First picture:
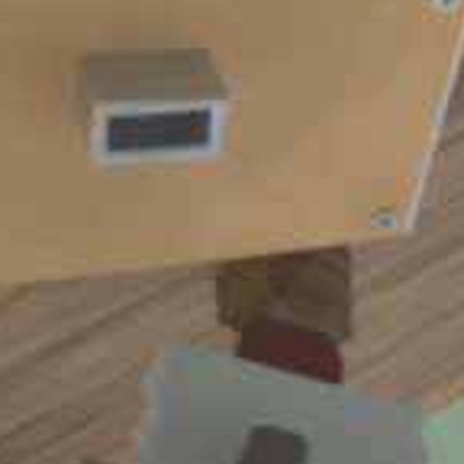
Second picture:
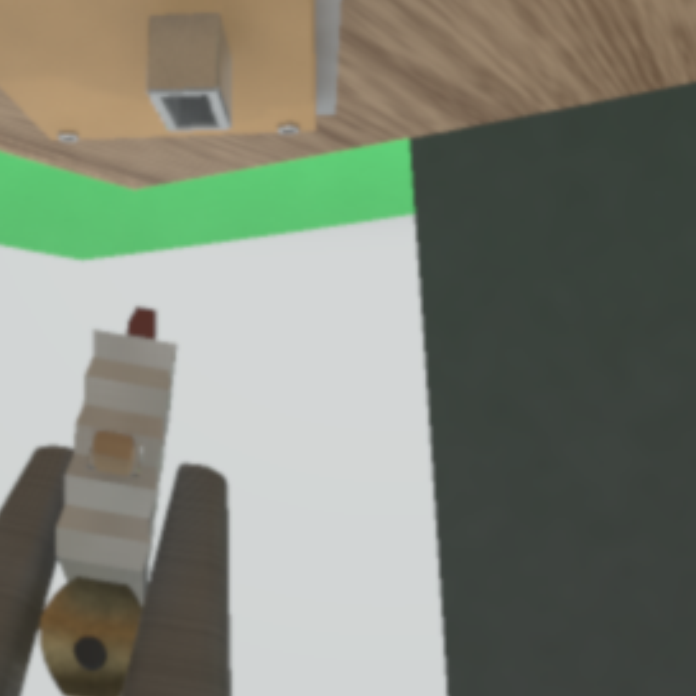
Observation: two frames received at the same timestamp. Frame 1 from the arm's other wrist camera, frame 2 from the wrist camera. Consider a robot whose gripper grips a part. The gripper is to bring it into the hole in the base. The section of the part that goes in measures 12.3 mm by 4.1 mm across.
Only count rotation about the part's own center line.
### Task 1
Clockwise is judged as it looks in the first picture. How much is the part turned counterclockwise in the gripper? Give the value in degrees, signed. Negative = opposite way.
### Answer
-15.6

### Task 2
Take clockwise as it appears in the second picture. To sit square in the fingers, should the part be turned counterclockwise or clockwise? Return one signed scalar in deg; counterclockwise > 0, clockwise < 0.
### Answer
15.6

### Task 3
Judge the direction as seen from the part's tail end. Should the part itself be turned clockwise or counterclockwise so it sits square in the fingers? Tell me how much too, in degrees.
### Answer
Counterclockwise, 15.6°

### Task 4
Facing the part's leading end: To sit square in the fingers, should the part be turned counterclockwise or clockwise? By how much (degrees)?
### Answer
Clockwise, 15.6°

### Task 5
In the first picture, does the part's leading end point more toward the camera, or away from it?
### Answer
Away
